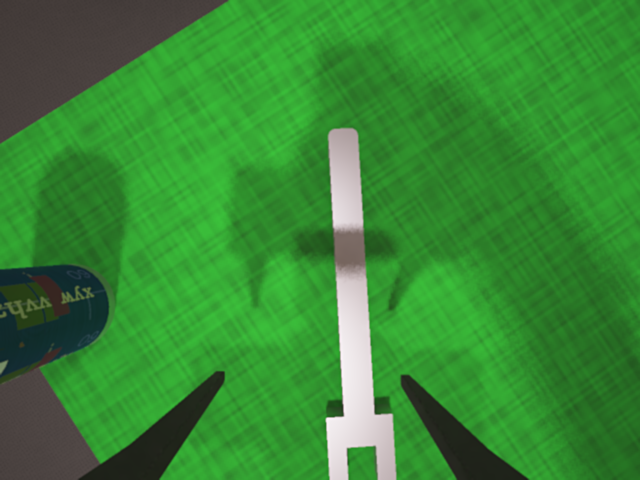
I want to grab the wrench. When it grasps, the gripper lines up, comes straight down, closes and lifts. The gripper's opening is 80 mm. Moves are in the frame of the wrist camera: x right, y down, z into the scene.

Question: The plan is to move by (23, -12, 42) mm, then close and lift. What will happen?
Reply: It's held firmly, and lifts cleanly.
